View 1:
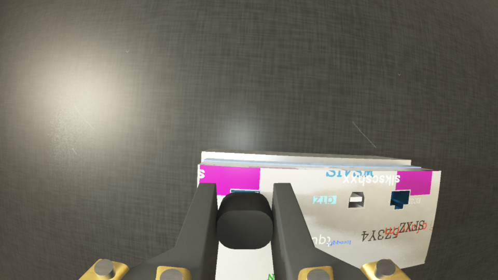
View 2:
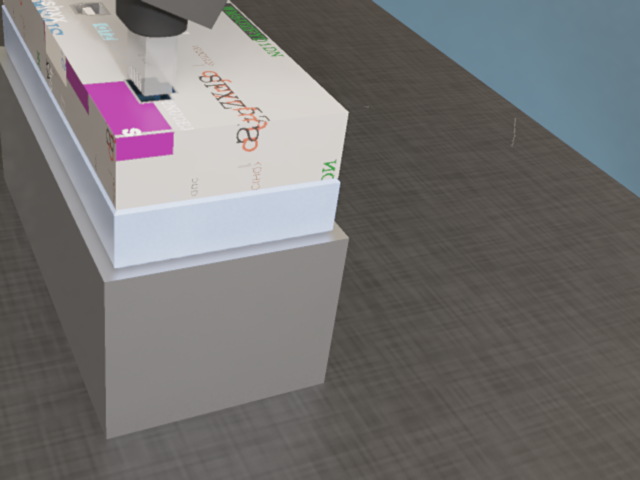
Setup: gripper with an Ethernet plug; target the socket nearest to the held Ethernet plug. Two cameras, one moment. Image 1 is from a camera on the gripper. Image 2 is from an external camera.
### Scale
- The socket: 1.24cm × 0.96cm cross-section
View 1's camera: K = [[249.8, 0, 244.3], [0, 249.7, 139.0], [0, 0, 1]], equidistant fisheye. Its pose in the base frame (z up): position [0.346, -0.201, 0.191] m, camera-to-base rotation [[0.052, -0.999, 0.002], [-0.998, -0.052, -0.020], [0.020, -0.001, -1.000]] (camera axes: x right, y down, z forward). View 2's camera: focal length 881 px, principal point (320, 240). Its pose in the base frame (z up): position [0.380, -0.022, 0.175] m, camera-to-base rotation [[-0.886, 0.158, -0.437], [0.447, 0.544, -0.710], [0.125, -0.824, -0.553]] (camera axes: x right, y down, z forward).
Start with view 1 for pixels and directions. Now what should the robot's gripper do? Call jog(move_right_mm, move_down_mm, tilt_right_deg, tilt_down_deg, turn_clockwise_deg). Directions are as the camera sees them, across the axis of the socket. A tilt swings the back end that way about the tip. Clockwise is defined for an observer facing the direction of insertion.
jog(0.2, 0.0, 1, -1, 3)
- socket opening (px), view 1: (245, 198)
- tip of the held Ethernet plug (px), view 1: (244, 199)
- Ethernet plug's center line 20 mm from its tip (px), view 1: (244, 213)
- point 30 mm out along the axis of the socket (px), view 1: (247, 220)
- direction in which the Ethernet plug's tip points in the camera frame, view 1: [0.00, -0.01, 1.00]
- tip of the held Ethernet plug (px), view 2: (148, 84)
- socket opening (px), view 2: (148, 89)
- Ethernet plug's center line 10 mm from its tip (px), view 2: (150, 43)
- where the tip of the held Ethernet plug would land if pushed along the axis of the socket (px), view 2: (148, 90)
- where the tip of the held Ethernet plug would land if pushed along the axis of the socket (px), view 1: (244, 198)

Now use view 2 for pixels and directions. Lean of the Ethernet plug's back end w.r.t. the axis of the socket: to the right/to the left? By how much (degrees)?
right, 1.0 degrees
